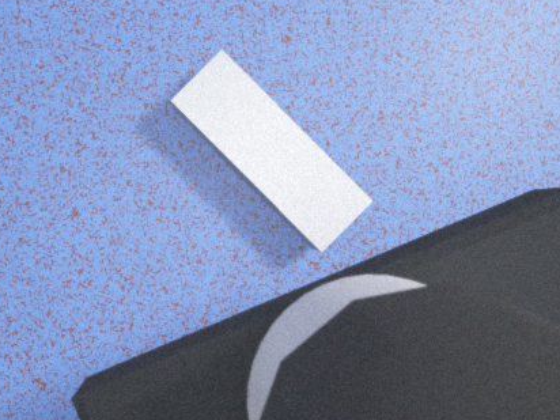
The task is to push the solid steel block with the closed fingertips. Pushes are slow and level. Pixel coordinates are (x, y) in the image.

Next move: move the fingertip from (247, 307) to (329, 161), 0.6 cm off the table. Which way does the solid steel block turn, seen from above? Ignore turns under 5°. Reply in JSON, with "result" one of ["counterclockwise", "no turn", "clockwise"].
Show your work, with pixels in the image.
In the image, it goes mostly up.
The center of mass is at (268, 153).
The push's line passes right of the center of mass.
Pushing up, right of the center of mass, turns it counterclockwise.
Answer: {"result": "counterclockwise"}
